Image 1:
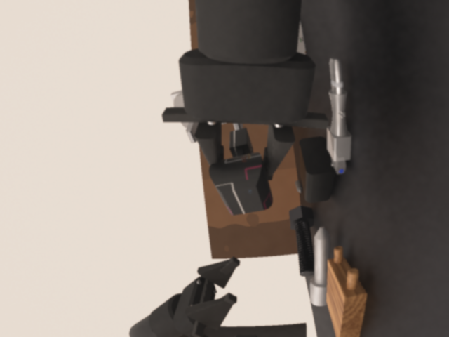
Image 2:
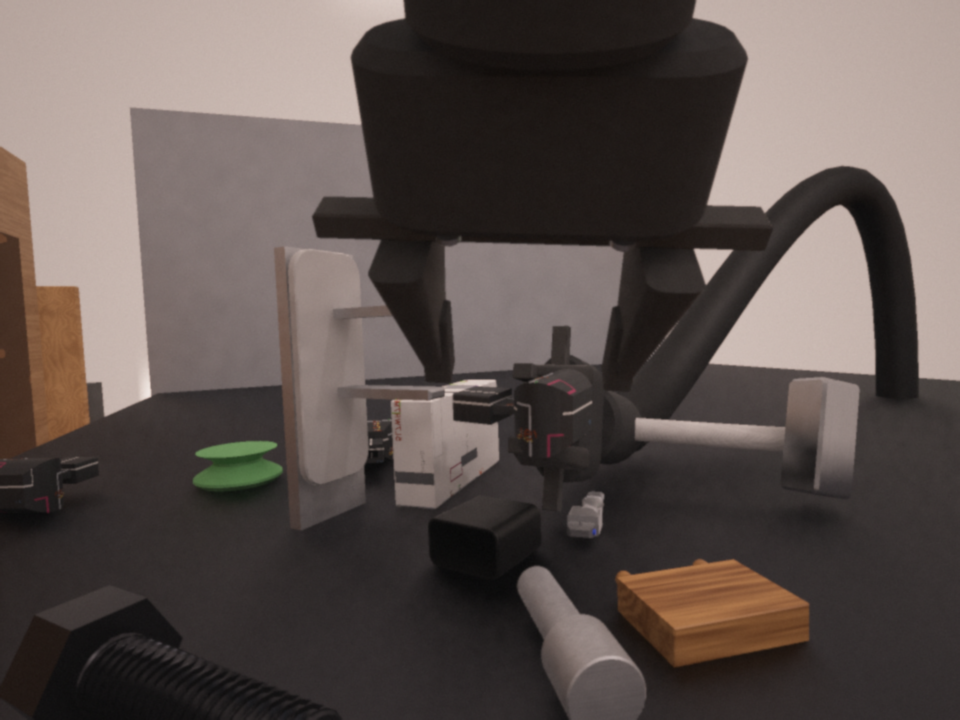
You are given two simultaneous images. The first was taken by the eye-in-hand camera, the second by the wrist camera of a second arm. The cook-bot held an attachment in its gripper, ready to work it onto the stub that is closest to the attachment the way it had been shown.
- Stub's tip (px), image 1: (237, 129)
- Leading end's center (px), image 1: (241, 140)
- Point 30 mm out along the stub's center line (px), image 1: (236, 152)
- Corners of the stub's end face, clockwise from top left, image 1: (234, 123), (237, 123), (240, 134), (237, 134)
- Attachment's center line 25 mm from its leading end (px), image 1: (242, 162)
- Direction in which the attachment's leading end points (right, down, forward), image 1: [0.04, -0.70, 0.71]
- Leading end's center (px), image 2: (464, 402)
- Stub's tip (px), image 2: (438, 393)
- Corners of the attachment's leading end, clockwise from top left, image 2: (451, 393), (476, 385), (477, 411), (452, 421)
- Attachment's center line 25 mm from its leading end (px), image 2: (511, 407)
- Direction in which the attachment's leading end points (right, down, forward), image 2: [-0.87, -0.04, 0.50]
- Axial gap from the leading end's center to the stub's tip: 16 mm
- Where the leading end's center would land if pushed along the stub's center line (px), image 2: (437, 401)
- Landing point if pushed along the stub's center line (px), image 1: (242, 129)
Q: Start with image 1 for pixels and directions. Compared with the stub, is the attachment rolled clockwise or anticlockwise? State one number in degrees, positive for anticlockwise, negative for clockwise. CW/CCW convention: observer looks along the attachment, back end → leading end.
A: 3
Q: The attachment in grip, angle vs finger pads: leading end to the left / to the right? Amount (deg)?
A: 3° left
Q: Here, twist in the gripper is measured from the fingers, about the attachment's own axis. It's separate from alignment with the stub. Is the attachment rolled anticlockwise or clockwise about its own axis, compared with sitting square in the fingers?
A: Anticlockwise
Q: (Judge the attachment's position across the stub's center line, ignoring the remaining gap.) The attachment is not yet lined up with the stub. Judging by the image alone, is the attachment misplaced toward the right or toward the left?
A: Toward the right
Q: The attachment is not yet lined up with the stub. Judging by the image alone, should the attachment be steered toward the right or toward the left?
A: Toward the left
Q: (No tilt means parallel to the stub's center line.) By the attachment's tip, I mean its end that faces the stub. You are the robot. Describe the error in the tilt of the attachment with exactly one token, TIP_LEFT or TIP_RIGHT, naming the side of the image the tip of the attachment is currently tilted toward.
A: TIP_LEFT
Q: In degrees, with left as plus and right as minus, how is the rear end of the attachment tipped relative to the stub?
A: -3°
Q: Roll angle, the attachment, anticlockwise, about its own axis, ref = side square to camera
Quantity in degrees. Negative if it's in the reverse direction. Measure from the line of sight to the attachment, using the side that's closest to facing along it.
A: 14
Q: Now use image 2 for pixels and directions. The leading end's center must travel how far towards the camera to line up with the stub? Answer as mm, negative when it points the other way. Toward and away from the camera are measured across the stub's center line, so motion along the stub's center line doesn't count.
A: 0
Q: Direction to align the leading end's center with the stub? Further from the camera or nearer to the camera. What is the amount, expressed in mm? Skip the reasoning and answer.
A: 0 mm
